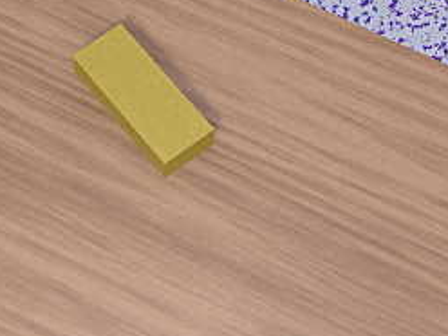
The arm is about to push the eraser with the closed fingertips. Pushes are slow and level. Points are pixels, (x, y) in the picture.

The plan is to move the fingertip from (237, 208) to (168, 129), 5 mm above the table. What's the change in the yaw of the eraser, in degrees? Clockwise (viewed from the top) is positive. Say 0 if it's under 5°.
0
